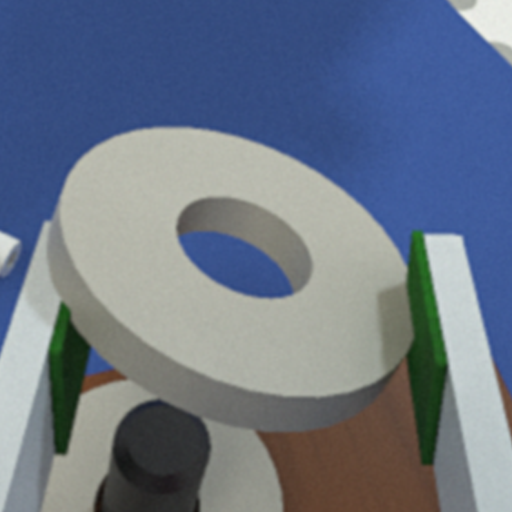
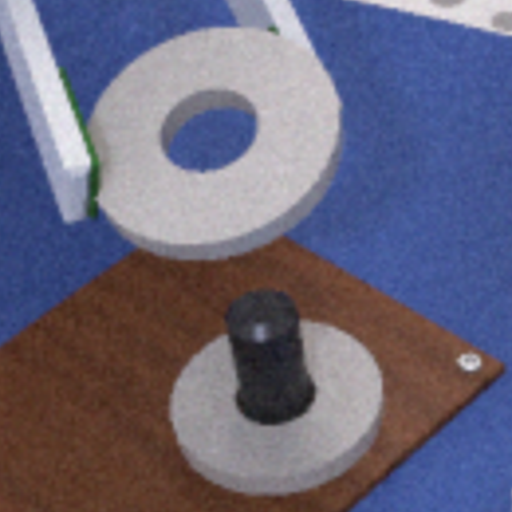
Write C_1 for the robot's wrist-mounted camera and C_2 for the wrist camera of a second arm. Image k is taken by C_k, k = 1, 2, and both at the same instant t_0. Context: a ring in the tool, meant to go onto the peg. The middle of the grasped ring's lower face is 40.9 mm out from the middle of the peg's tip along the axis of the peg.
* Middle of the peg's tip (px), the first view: [163, 439]
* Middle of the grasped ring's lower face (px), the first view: [228, 280]
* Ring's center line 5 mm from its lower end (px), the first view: [243, 250]
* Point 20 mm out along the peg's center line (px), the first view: [179, 373]
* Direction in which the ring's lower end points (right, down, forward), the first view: [-0.37, 0.82, 0.44]
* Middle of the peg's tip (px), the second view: [260, 307]
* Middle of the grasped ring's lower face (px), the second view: [216, 148]
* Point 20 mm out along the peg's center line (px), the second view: [246, 228]
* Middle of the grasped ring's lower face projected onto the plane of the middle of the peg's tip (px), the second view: [247, 318]
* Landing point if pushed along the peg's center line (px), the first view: [187, 430]

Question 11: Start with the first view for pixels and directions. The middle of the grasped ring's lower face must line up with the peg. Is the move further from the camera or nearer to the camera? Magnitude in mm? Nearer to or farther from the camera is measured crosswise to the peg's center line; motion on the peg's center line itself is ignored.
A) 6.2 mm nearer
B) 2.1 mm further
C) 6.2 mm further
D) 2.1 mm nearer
D

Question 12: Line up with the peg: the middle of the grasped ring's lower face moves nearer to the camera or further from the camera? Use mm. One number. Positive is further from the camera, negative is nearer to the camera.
-2.1

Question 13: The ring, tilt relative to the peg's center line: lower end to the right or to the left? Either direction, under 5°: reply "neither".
Left

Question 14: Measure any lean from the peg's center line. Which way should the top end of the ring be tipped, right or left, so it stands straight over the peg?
It should be tipped left.

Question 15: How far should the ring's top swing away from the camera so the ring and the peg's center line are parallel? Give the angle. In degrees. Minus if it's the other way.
-17.9

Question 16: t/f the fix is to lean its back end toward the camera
true
